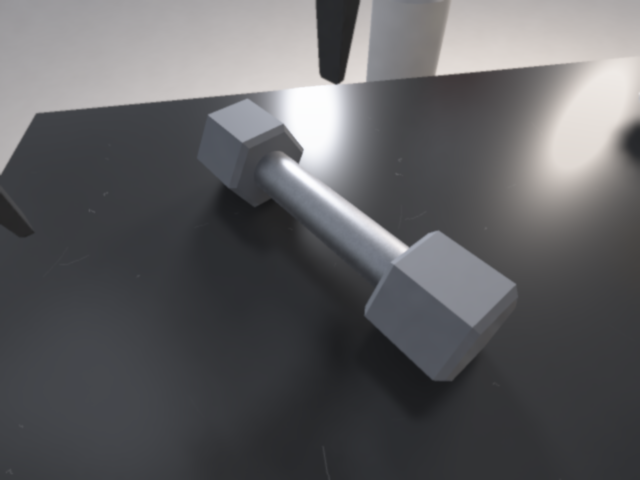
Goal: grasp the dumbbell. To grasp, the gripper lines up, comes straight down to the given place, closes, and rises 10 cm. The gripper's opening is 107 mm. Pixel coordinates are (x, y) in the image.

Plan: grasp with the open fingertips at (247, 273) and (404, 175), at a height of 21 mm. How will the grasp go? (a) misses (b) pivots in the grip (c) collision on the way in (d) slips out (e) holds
e
